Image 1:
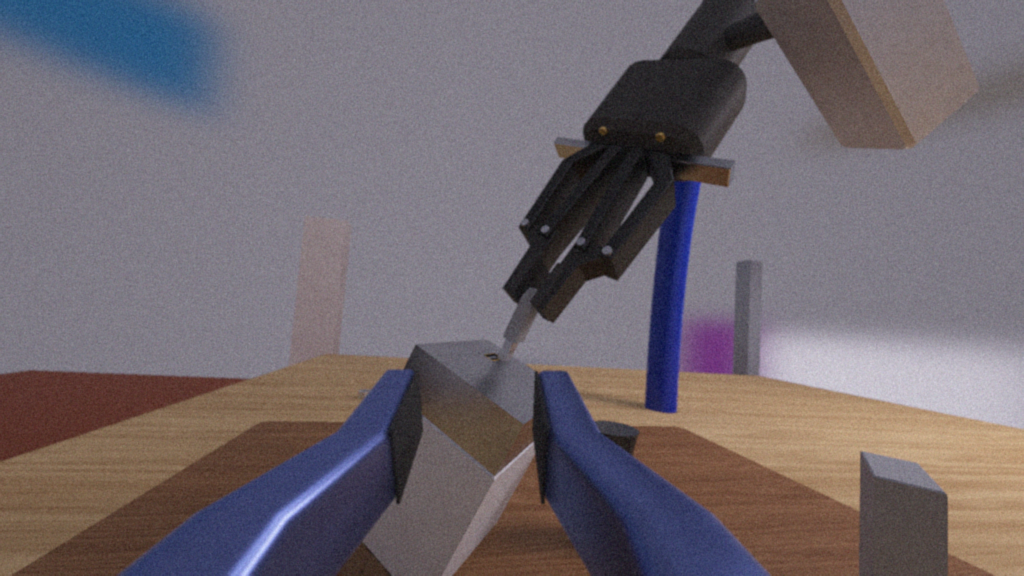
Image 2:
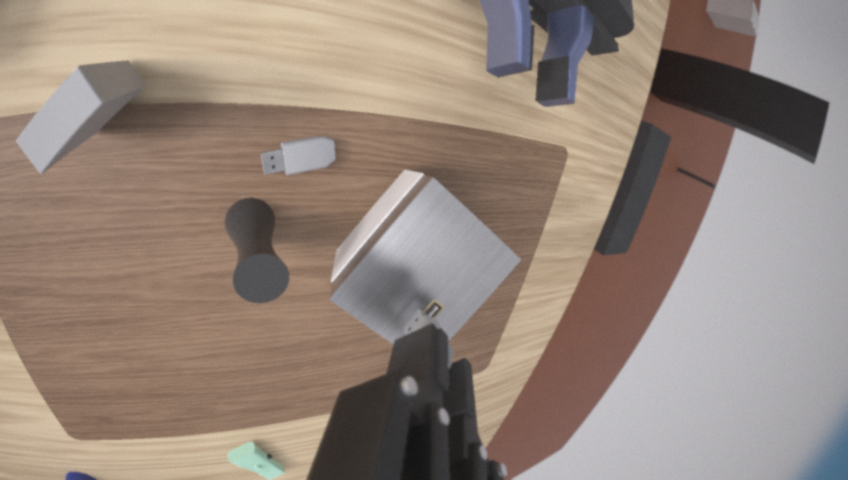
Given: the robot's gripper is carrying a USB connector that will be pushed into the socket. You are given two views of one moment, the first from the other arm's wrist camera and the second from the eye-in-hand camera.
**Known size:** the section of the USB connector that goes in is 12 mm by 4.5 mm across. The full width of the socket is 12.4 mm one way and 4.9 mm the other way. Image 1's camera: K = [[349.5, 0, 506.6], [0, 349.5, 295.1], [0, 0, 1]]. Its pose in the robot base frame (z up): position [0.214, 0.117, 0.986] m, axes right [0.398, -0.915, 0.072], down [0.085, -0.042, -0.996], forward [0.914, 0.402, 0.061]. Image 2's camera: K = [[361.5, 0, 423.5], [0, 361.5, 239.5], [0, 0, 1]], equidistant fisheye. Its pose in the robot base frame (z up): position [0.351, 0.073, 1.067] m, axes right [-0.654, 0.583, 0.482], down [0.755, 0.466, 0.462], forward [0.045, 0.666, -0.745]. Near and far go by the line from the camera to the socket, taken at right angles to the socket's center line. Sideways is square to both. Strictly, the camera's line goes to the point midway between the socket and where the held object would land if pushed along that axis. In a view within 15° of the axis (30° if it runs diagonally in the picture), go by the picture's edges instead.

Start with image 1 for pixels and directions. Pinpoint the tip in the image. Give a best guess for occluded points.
x=503, y=358
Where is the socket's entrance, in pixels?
x=493, y=356
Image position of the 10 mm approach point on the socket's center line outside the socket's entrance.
x=502, y=340
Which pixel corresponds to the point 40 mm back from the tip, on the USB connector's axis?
x=536, y=292
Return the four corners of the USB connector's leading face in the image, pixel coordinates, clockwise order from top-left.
x=496, y=358, x=503, y=355, x=510, y=359, x=503, y=362
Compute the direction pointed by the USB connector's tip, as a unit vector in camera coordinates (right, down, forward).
[-0.43, 0.90, 0.09]
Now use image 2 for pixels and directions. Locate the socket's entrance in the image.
x=429, y=314
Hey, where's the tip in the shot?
x=414, y=320
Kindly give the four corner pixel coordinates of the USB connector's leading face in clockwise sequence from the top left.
x=418, y=308, x=426, y=313, x=411, y=333, x=403, y=328
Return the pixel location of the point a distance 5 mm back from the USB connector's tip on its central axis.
x=417, y=326
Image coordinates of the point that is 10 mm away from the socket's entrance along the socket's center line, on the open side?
x=434, y=324
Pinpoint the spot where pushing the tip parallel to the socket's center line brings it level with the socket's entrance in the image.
x=414, y=320
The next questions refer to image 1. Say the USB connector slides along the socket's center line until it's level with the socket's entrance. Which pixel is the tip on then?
x=503, y=359
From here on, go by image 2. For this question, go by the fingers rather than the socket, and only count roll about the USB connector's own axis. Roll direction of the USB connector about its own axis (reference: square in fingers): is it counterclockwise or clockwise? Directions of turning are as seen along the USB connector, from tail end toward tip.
counterclockwise
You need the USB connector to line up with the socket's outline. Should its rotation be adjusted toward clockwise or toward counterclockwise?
It should be adjusted toward clockwise.
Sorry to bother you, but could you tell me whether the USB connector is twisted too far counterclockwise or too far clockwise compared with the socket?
Counterclockwise
